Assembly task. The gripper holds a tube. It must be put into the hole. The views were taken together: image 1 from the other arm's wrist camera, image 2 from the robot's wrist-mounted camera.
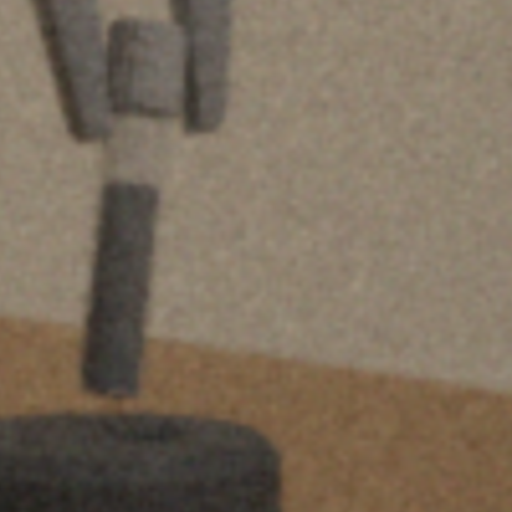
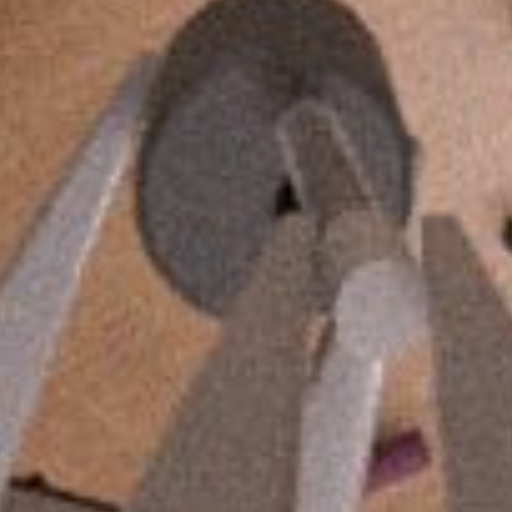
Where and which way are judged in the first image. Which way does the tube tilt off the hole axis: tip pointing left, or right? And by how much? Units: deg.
Left, 7°

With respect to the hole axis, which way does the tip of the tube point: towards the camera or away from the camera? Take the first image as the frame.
Towards

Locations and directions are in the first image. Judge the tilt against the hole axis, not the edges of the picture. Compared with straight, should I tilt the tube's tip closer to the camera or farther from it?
Farther from the camera.

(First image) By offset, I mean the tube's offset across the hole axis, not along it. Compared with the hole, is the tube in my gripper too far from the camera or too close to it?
It's too far from the camera.

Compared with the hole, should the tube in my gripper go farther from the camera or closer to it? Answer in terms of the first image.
It should go closer to the camera.
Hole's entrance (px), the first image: (144, 432)
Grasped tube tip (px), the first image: (108, 395)
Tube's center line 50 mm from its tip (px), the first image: (145, 61)
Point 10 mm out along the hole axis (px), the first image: (143, 356)
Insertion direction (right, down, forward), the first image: [0.00, 0.98, -0.19]
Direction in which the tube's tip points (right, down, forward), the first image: [-0.12, 0.97, -0.23]
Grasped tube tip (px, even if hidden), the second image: (306, 127)
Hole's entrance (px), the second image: (306, 203)
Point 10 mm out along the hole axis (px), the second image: (309, 233)
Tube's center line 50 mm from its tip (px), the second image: (373, 286)
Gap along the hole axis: 3 mm
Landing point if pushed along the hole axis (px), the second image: (305, 119)
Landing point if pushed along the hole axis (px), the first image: (108, 419)
